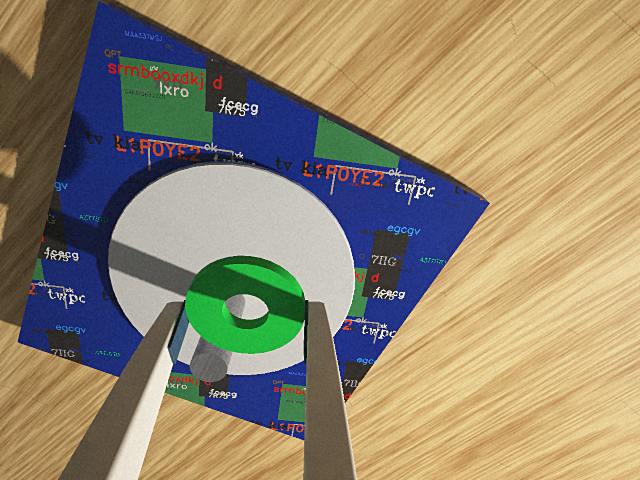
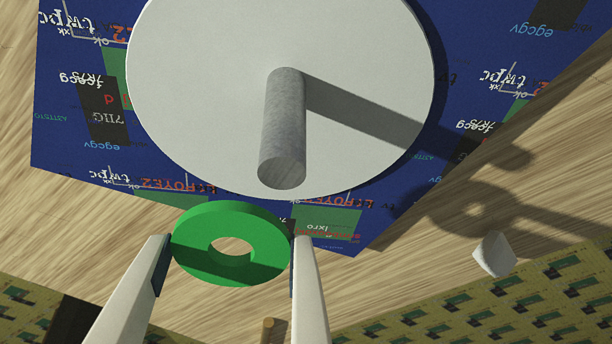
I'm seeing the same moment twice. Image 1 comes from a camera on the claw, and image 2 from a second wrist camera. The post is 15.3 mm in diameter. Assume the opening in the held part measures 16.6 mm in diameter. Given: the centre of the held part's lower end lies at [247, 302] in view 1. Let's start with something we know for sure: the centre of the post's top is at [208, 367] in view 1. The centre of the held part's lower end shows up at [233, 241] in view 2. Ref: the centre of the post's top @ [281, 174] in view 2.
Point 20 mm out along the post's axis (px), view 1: [195, 407]
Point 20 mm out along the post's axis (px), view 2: [279, 226]
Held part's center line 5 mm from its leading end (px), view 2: [231, 252]
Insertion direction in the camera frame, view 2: [0.00, -0.73, 0.68]
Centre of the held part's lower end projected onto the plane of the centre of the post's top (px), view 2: [233, 235]
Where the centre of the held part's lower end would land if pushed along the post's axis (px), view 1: [248, 298]

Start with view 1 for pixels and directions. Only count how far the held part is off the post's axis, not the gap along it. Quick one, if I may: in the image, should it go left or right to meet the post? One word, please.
left

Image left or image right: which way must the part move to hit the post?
Image left

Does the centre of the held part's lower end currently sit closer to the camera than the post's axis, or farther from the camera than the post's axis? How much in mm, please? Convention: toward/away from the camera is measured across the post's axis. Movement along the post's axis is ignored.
Closer, 37.8 mm

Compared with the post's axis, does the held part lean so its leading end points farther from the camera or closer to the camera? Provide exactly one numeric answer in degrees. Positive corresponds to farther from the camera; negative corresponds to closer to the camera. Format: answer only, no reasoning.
-6

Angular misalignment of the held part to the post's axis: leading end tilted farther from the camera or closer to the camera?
Closer
